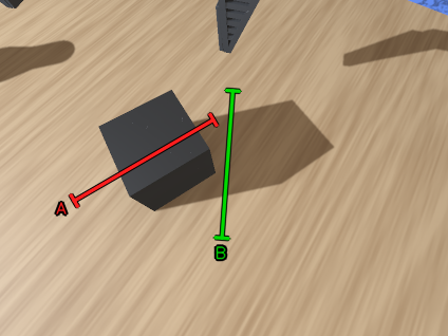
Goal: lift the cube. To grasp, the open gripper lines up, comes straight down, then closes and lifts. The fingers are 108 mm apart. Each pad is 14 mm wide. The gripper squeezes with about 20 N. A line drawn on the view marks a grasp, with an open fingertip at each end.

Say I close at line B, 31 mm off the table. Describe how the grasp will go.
The fingers miss it, and close on air.
